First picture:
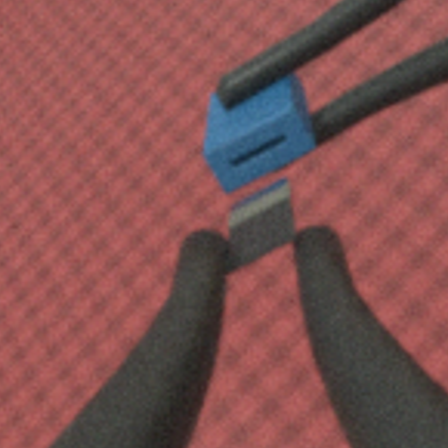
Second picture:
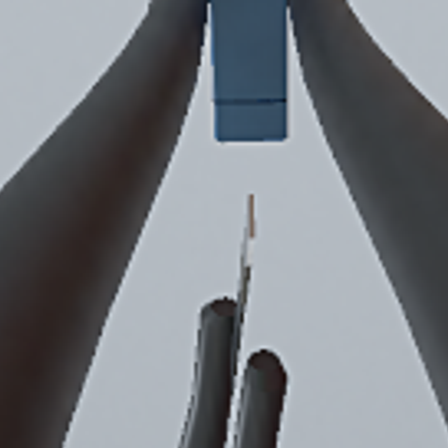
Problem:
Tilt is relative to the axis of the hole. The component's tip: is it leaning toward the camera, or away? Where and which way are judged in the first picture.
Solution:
away
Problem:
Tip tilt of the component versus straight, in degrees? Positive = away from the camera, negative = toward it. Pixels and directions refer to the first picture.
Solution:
+7°
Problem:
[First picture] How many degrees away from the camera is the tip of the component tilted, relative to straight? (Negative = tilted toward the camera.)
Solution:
7°
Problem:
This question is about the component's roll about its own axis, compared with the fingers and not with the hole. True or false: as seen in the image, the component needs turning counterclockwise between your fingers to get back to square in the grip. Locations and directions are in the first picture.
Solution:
False
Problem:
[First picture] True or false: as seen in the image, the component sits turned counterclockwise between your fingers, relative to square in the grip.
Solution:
True
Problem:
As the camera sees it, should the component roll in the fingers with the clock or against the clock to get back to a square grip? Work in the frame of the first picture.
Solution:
with the clock
